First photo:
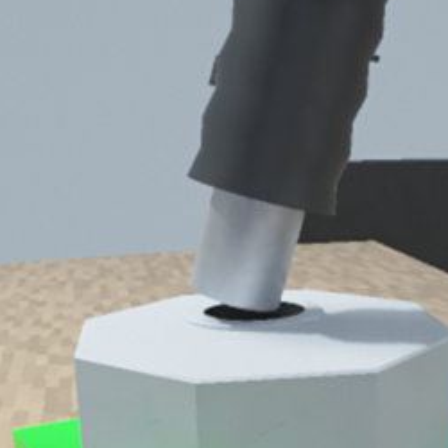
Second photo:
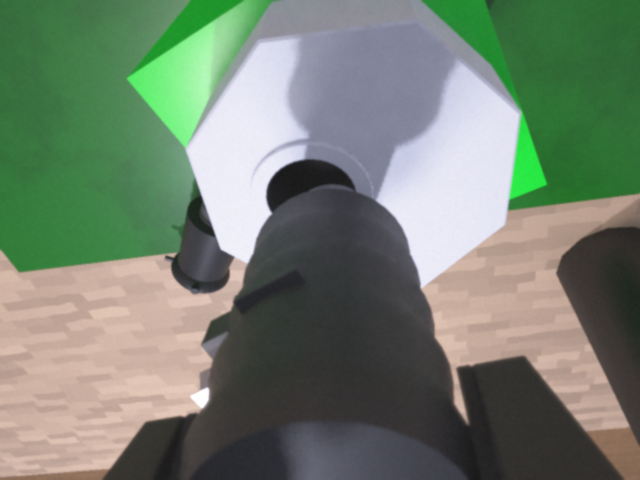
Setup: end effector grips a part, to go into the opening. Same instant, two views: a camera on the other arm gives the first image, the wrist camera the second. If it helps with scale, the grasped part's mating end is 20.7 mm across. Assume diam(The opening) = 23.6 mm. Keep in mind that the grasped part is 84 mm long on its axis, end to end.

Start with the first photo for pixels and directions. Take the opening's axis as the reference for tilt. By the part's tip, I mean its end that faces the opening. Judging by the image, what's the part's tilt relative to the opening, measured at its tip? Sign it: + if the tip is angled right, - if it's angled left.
-16°
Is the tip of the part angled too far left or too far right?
Too far left
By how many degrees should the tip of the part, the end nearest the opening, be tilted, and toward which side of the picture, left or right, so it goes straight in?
16° to the right
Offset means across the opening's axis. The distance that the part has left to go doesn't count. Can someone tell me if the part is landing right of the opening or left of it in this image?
It's landing left of it.
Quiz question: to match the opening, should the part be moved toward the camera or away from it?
Away from it
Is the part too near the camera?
Yes
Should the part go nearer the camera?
No
